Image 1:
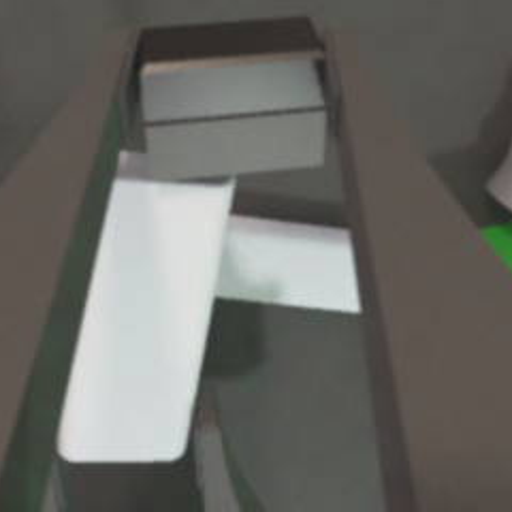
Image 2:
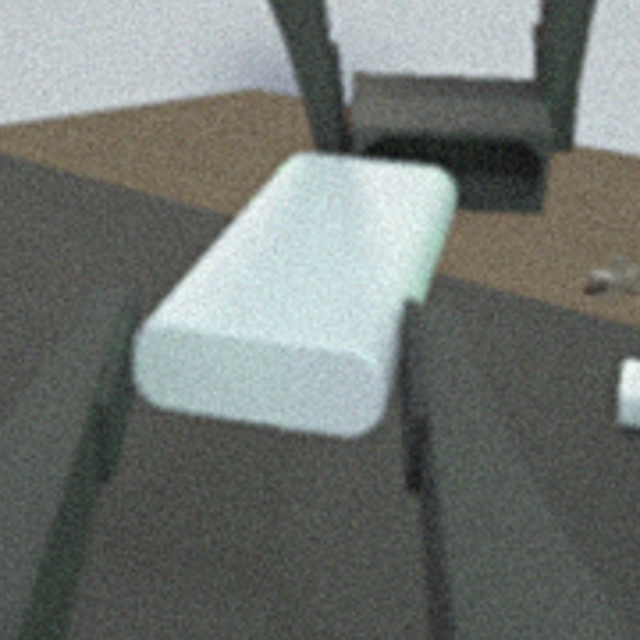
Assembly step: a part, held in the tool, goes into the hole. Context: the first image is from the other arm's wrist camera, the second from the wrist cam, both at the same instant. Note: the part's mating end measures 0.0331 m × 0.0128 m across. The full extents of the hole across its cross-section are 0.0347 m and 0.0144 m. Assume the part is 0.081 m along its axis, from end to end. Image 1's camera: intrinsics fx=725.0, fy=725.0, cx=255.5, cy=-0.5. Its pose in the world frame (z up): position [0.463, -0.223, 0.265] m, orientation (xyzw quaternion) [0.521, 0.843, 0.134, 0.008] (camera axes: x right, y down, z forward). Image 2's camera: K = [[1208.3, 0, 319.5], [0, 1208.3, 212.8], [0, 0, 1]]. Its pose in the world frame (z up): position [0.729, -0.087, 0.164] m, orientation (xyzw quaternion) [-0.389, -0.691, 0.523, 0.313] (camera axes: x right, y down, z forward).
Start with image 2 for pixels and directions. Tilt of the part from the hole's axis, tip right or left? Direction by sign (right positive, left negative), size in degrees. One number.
10
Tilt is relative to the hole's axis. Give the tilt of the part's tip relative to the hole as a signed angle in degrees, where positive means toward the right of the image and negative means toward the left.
+10°
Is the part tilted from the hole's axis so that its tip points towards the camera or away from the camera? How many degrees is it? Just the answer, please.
away, 11 degrees
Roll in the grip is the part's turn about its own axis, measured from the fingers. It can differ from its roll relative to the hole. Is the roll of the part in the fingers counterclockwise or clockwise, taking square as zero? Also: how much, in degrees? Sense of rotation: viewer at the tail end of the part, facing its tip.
clockwise, 1 degree
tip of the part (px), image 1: (164, 167)
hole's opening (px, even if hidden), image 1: (233, 148)
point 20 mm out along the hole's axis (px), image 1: (235, 214)
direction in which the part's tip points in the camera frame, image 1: [0.17, -0.95, -0.27]
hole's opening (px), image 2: (450, 171)
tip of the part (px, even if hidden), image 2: (367, 192)
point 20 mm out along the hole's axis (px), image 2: (459, 221)
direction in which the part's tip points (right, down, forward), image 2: [0.21, -0.31, 0.93]
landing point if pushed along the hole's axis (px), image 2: (366, 179)
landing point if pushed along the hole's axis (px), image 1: (163, 148)
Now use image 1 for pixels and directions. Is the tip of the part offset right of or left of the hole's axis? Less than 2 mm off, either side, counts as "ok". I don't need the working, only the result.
left
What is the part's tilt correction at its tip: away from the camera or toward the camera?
The tip needs 10° toward the camera.
